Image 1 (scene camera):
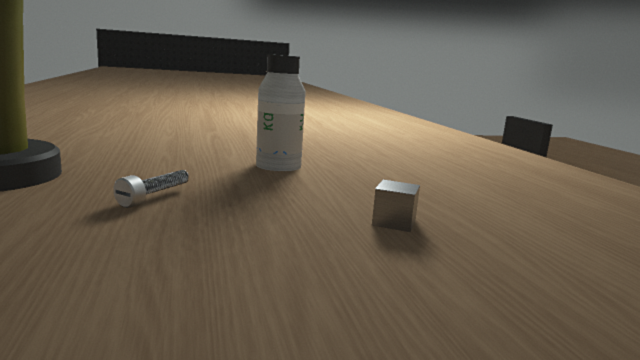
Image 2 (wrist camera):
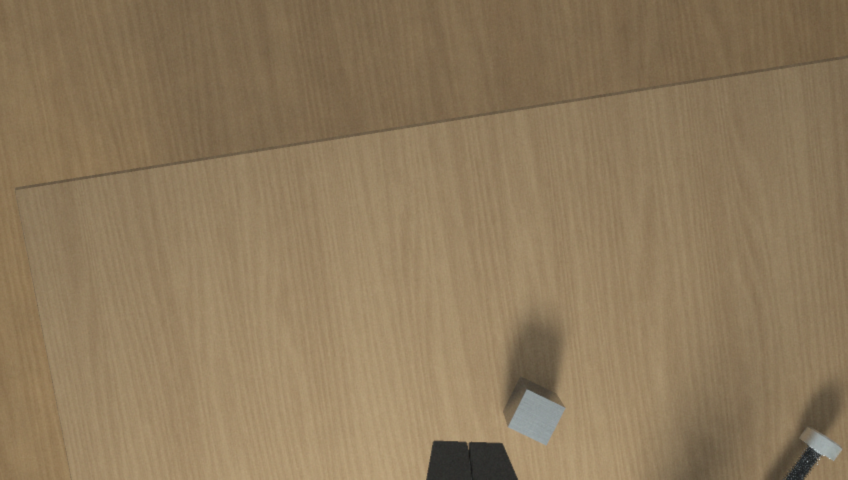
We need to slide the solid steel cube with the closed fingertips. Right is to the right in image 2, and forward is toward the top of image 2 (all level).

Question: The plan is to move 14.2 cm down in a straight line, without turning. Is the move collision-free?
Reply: Yes.
